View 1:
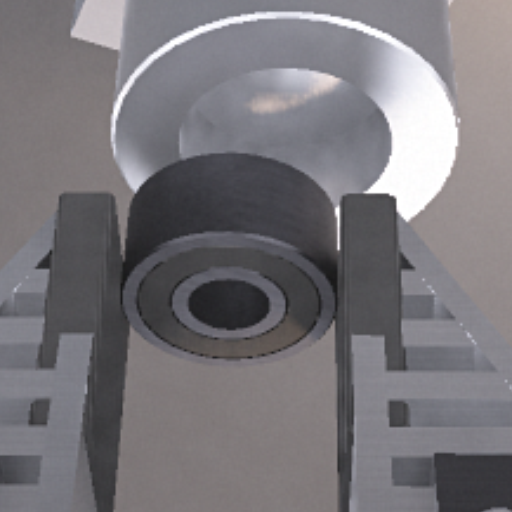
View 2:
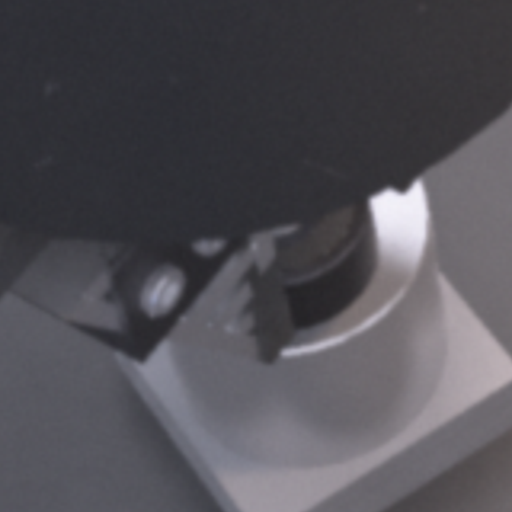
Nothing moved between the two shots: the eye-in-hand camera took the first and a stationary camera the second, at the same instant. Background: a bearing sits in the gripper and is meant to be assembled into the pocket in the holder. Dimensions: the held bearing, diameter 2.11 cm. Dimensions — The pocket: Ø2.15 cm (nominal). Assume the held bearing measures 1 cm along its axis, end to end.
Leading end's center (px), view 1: [232, 224]
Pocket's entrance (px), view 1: [285, 146]
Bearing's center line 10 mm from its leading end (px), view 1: [229, 303]
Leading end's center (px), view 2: [288, 253]
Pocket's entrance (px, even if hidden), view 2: [283, 227]
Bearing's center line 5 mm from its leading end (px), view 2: [283, 230]
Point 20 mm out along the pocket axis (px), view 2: [259, 129]
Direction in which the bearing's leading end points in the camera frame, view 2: [0.02, 0.56, 0.83]
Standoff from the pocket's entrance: 0.6 cm
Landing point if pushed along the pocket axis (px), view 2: [294, 279]
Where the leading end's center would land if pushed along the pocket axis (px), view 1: [234, 183]
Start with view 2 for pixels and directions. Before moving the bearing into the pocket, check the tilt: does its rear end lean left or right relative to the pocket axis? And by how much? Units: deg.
0°
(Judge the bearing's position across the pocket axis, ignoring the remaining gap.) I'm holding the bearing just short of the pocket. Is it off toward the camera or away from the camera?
It's off toward the camera.
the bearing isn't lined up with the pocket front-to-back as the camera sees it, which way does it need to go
back, away from the camera
